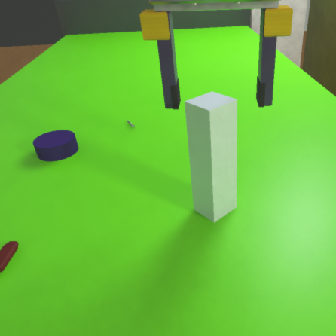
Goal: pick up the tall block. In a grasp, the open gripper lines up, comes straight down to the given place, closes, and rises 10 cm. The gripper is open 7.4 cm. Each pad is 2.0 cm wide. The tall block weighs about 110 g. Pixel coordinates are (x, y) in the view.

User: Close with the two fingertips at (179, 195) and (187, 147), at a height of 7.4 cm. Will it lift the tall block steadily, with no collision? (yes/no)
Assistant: no
